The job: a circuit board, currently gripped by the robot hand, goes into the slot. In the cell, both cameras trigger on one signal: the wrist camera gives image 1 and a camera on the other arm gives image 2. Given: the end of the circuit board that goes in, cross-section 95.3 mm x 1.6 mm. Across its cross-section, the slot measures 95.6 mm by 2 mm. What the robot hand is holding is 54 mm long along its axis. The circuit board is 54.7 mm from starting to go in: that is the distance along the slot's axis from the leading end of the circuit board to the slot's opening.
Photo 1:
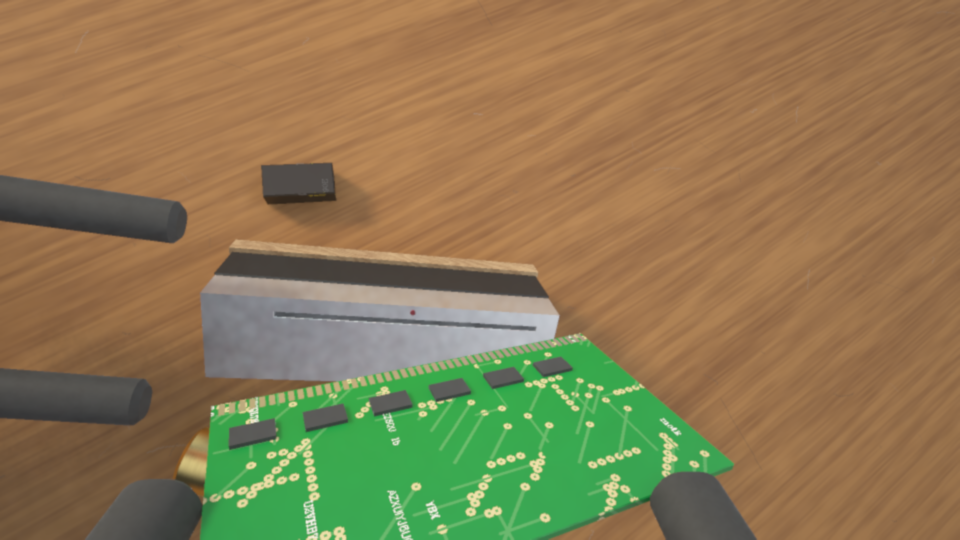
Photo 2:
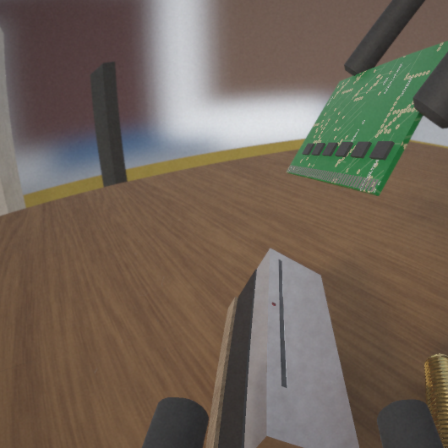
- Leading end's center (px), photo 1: (423, 366)
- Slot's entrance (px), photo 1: (411, 322)
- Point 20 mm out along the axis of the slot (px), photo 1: (413, 351)
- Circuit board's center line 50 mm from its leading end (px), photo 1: (513, 526)
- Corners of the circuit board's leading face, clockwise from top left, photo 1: (224, 403), (573, 334), (572, 339), (225, 409)
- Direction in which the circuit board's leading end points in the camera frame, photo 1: [-0.40, -0.38, 0.83]
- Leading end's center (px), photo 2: (318, 180)
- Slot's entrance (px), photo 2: (281, 308)
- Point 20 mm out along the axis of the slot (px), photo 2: (306, 272)
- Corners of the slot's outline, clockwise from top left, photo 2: (278, 260), (282, 262), (286, 383), (281, 381)
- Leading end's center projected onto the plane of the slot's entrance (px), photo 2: (246, 291)
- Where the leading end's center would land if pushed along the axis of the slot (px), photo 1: (414, 279)
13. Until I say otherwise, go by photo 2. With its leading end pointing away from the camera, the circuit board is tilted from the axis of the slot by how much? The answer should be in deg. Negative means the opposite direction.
-14
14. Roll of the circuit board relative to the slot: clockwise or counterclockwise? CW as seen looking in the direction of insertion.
Counterclockwise
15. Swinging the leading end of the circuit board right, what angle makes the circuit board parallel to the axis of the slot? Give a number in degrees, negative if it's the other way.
-5
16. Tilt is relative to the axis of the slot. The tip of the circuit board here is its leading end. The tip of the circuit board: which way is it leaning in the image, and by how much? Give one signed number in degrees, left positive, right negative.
-5°
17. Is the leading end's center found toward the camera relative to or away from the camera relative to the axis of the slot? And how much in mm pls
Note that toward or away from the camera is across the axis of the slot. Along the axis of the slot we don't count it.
Toward, 5 mm
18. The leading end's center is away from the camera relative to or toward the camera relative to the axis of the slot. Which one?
Toward
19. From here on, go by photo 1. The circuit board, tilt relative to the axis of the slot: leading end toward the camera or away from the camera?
Toward
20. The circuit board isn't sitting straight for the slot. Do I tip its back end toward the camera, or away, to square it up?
Toward
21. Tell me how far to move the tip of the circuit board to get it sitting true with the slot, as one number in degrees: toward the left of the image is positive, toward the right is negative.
-14°
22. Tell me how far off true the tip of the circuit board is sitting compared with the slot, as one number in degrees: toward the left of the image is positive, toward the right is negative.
14°
